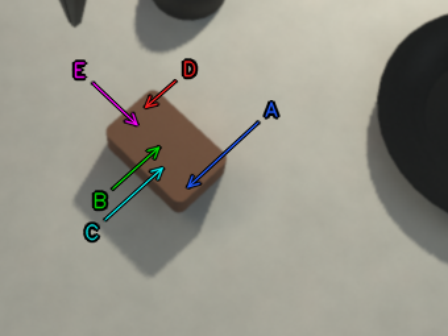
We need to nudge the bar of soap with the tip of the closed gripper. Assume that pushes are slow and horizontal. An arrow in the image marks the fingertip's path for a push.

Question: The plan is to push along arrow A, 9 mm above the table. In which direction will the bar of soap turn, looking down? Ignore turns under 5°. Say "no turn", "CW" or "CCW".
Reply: CW
